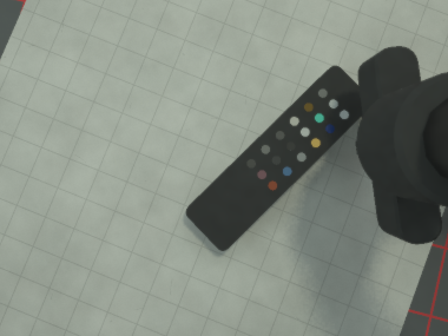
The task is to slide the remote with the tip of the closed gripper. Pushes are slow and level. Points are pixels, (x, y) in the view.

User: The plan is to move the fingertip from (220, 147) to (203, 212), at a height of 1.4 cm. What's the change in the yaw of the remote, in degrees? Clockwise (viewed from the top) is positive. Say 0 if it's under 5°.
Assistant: -11
